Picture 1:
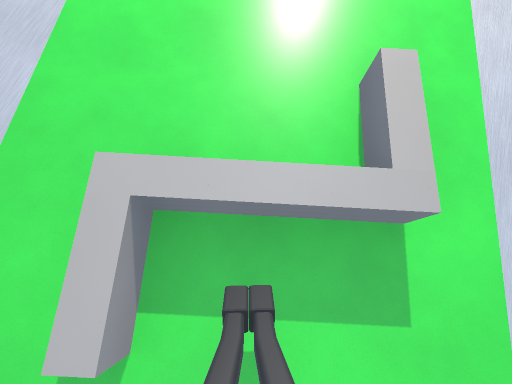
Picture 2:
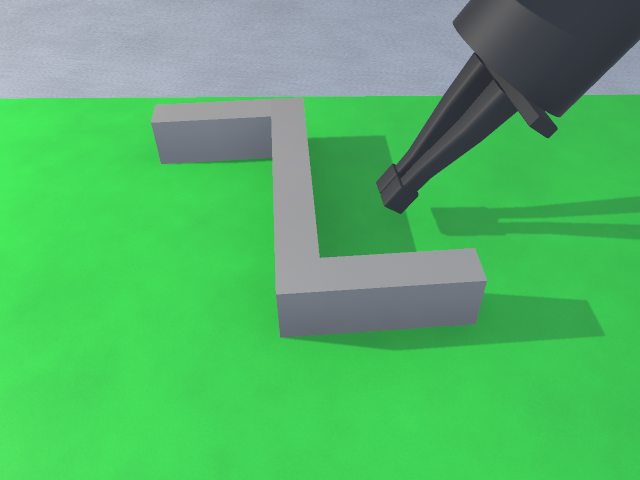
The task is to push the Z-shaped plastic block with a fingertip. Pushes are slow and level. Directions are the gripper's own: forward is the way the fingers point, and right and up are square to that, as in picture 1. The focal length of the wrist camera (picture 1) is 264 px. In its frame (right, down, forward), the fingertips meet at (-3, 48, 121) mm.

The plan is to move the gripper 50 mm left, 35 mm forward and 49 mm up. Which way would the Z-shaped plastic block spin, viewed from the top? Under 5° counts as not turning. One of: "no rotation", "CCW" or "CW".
CW
